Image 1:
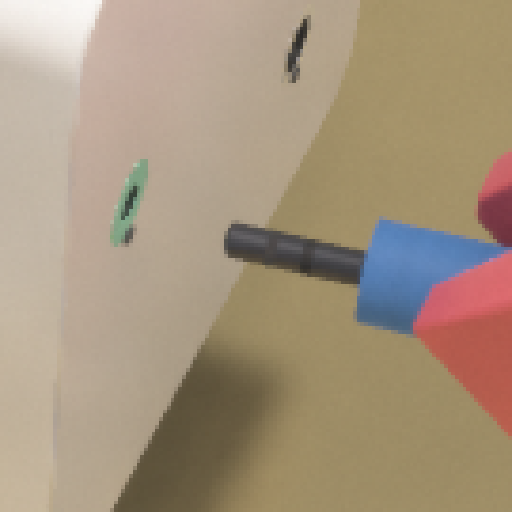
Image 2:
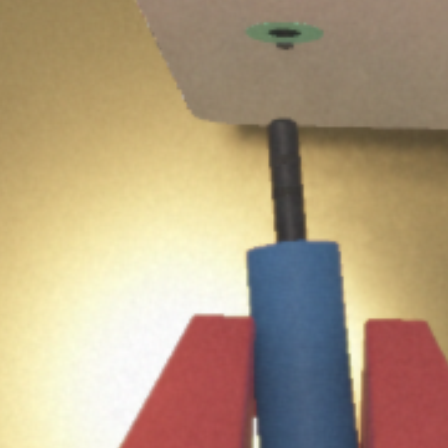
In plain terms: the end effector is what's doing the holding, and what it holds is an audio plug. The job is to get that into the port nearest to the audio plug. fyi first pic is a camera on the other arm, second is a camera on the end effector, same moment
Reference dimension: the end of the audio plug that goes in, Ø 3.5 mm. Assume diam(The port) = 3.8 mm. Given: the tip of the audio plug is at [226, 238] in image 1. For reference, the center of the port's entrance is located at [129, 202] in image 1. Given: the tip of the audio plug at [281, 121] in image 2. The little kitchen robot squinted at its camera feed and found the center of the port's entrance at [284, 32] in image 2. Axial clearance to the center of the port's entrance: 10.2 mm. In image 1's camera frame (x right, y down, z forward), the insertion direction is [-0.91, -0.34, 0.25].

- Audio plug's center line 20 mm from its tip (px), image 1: [431, 284]
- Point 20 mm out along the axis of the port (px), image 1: [322, 271]
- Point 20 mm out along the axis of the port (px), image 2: [279, 210]
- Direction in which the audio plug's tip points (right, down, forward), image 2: [-0.08, -0.92, 0.37]
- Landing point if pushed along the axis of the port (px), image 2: [283, 33]
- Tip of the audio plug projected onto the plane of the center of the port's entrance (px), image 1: [129, 203]

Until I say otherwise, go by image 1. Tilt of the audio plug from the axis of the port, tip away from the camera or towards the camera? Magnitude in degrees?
Towards, 1°

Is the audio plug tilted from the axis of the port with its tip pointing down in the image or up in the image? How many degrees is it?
Down, 7°

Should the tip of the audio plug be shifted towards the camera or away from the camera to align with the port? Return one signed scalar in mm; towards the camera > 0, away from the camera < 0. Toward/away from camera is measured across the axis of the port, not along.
0.1

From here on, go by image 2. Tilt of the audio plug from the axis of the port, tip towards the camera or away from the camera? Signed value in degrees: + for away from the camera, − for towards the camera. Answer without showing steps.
3

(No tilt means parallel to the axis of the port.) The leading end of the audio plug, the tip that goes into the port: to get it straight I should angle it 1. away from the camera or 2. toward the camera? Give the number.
2

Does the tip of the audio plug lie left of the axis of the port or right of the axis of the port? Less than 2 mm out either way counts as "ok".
ok

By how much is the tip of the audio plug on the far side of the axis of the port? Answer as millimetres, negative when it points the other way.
0.1
